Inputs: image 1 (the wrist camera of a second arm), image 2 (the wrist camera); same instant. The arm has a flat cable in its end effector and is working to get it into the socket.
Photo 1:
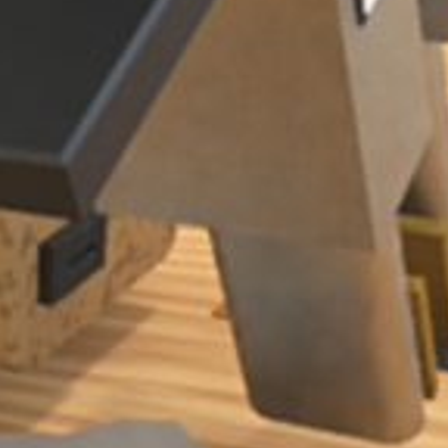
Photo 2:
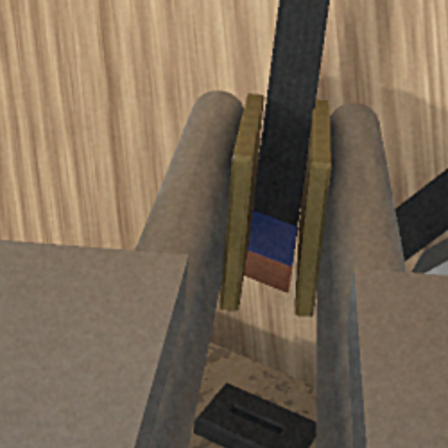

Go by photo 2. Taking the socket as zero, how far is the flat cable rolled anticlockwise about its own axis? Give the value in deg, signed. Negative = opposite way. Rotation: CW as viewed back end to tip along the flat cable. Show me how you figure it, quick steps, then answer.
Across its tip, its midline runs from (244, 274) to (288, 292)
Matched to the socket, that would run from (243, 274) to (288, 292)
So it's rolled about 1° clockwise
So: -1
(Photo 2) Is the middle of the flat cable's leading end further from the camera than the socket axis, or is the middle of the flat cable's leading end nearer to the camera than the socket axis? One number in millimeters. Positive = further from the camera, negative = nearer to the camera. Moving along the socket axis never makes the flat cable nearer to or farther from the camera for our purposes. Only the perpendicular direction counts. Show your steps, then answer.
Photo 2: tip at (265, 283), socket at (257, 418)
Photo 1: tip at (222, 304), socket at (82, 257)
Let g be the gap along the axis, d the offset away from photo 2's camera, and s the offset to the right in photo 2
s ≈ -1.3 mm
In photo 2 it looks 16.2 mm out along the axis: 0.76 g + 0.65 d = 16.2
In photo 1 it looks 1.8 mm across the axis (down is positive): 0.66 d + 0.76 s = 1.8
Solving: g = 17.7 mm, d = 4.2 mm
So: 4.2
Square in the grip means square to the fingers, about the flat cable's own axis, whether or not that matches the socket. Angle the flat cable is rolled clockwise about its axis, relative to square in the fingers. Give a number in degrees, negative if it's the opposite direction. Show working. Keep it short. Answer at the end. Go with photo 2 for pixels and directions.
Across its tip, its midline runs from (244, 274) to (288, 292)
Square in the fingers, that would run from (240, 280) to (291, 286)
So it's rolled about 25° clockwise
So: 25
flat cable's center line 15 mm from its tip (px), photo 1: (343, 333)
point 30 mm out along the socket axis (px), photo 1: (313, 310)
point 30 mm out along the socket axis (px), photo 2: (283, 219)
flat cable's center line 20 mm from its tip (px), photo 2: (283, 149)
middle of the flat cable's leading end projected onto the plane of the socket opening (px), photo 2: (251, 395)
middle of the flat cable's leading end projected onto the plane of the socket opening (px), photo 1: (91, 274)
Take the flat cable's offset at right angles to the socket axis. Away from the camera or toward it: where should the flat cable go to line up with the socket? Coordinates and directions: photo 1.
Toward it
